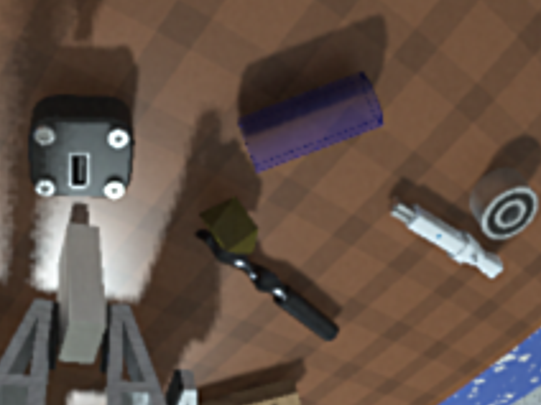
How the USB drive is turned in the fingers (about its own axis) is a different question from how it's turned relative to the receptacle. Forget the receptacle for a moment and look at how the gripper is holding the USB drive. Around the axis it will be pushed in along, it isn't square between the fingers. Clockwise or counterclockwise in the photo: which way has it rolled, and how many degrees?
clockwise, 10 degrees

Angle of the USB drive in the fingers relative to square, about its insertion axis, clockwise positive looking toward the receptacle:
+10°

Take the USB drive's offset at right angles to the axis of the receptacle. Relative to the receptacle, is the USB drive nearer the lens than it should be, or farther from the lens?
Farther

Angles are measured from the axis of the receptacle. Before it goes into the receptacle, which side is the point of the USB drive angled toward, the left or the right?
It's angled toward the left.

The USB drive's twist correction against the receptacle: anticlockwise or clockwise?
The twist correction is anticlockwise.

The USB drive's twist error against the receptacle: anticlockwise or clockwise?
The twist error is clockwise.

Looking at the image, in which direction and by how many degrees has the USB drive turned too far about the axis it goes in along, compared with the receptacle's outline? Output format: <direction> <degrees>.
clockwise 10
